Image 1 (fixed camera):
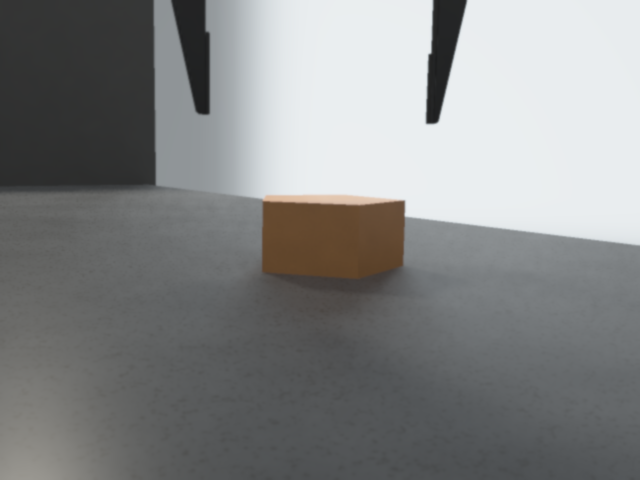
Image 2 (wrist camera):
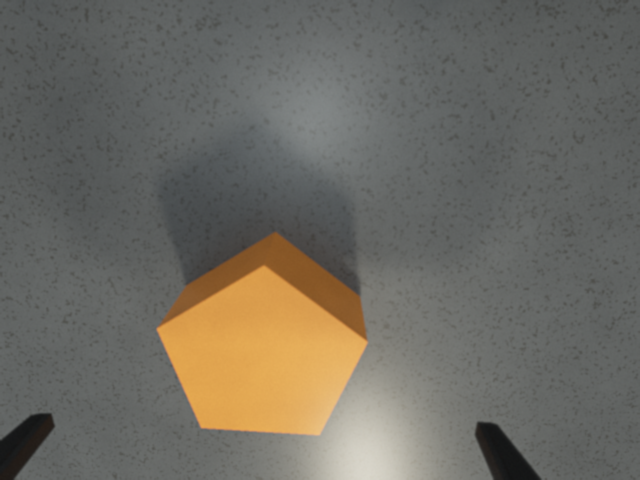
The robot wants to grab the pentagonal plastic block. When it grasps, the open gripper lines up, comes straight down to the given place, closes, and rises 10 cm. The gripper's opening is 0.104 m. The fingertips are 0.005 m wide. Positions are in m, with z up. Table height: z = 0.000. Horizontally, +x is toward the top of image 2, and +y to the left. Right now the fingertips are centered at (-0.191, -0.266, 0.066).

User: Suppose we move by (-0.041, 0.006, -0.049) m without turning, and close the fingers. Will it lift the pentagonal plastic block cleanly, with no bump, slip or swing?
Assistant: No.

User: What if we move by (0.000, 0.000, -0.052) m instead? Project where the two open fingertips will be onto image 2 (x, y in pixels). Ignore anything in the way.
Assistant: (140, 312) and (427, 317)

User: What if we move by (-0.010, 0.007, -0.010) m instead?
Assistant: (58, 421) and (431, 428)

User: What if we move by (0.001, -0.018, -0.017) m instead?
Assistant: (153, 374) and (520, 381)

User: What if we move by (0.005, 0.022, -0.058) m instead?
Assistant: (86, 291) and (364, 296)
